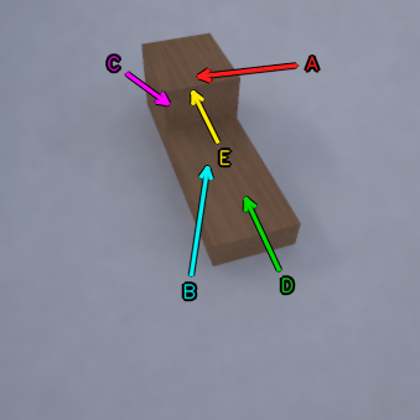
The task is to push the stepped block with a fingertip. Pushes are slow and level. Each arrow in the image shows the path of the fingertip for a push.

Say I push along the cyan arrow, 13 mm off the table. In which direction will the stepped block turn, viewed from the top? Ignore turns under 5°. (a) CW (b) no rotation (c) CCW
c
